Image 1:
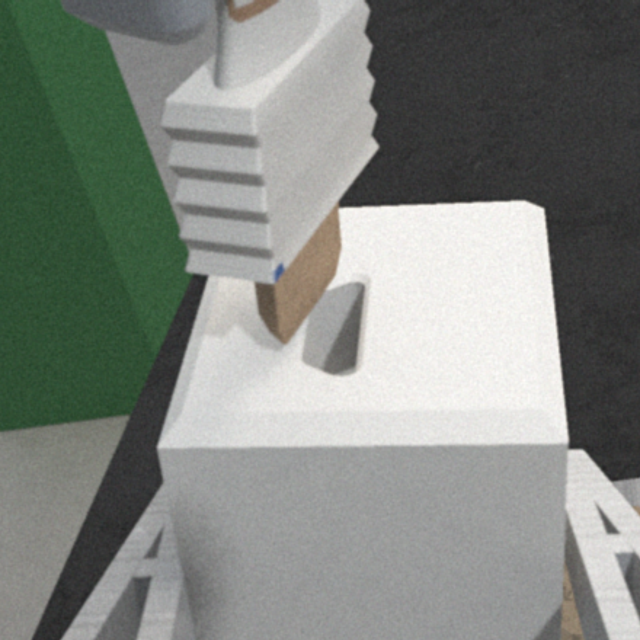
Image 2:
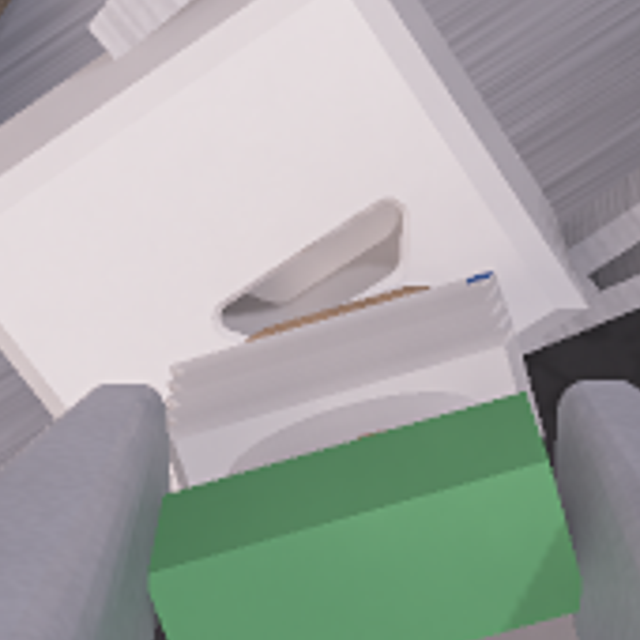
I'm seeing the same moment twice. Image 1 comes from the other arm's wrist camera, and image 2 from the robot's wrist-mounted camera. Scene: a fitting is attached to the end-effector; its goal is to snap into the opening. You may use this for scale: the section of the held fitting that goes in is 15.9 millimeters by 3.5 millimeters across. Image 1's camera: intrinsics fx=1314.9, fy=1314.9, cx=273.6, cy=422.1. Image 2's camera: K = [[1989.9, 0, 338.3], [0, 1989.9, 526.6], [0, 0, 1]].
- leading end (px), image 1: [299, 306]
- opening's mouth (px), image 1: [333, 321]
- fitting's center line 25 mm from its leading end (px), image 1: [271, 67]
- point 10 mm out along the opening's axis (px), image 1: [325, 232]
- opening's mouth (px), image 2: [320, 284]
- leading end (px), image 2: [341, 322]
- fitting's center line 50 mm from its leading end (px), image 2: [367, 588]
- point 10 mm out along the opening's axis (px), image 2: [319, 325]
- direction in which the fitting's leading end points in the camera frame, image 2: [-0.03, -0.41, 0.91]
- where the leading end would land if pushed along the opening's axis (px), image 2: [341, 314]
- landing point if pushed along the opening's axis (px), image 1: [301, 322]
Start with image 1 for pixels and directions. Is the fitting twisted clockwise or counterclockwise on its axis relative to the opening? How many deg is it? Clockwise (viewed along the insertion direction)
clockwise, 17°
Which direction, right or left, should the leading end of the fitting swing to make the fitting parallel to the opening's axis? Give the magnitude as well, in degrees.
0°
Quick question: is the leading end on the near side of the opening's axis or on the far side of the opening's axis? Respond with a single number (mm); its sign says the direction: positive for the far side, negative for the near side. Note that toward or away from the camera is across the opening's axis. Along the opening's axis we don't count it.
0.4
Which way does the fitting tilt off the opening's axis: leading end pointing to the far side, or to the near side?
far side
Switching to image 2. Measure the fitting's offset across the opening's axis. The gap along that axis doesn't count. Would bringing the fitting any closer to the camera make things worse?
No
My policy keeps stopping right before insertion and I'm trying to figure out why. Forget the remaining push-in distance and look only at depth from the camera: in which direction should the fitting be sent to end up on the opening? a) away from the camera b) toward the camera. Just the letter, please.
b
